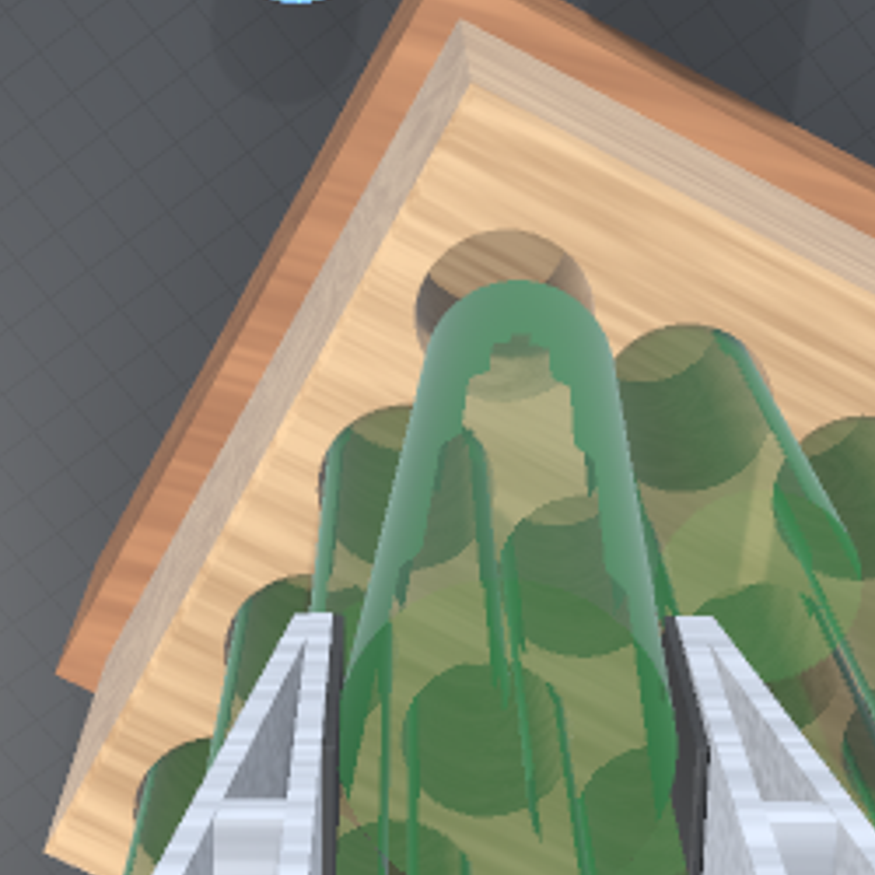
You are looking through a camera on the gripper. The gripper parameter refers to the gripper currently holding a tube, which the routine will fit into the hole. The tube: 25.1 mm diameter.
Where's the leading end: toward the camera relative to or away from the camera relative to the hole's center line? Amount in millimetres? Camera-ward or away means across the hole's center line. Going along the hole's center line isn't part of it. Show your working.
Leading end at [519, 371], hole at [504, 316]
Gap along the axis ≈ 30.4 mm
Pushed straight in, it lands at [505, 296]
Its miss has a component of 19.6 px toward the camera
Scale that way ≈ 6.37 px/mm
Offset = 19.6 / 6.37 = 3.1 mm
Answer: Toward, 3.1 mm
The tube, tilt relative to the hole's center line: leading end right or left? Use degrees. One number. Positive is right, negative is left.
3
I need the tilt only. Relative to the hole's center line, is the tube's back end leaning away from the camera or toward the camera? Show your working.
If it were straight, the tube would be seen about 22° from end-on
It's seen about 16° from end-on
Its back end leans 22 - 16 = 6° toward the camera, so its leading end points away from the camera
Answer: Toward
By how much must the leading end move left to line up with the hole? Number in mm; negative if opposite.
0.6
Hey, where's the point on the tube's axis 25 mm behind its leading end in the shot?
[516, 430]
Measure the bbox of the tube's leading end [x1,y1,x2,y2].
[434, 288, 604, 454]
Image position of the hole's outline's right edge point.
[594, 301]
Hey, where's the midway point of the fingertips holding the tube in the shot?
[502, 674]
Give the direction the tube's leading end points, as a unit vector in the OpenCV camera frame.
[0.06, -0.08, 1.00]
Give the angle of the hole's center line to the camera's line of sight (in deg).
20°
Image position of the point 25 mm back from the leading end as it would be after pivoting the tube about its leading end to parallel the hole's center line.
[532, 451]
